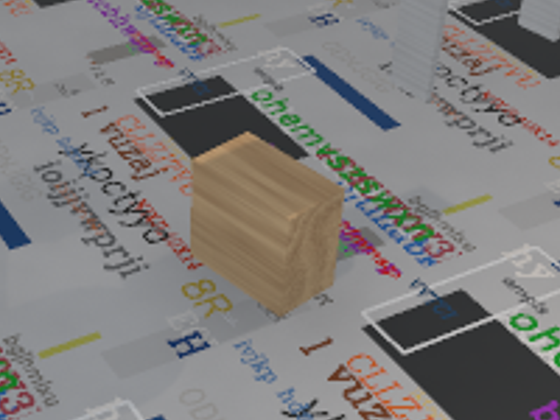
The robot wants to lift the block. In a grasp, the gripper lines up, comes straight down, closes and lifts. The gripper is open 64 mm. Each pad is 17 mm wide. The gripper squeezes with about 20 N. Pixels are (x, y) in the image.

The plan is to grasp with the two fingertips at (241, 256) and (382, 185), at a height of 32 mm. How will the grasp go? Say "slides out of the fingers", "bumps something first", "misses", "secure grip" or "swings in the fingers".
secure grip
